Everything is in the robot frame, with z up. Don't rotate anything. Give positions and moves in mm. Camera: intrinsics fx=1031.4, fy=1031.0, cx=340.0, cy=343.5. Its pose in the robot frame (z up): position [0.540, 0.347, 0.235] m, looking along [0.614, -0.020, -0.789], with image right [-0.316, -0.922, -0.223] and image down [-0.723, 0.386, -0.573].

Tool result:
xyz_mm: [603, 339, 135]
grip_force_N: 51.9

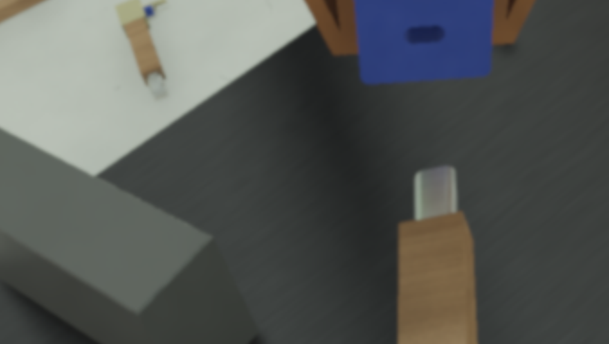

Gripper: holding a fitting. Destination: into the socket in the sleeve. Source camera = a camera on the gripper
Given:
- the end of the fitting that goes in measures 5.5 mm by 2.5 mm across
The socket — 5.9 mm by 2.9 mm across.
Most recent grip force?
51.9 N
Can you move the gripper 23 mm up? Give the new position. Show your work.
Now at [603, 339, 135]
Move by [0, 0, 23]
x: 603 + 0 = 603
y: 339 + 0 = 339
z: 135 + 23 = 158
Final answer: [603, 339, 158]
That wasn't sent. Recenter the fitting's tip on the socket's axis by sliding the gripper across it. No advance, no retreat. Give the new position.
[603, 338, 142]
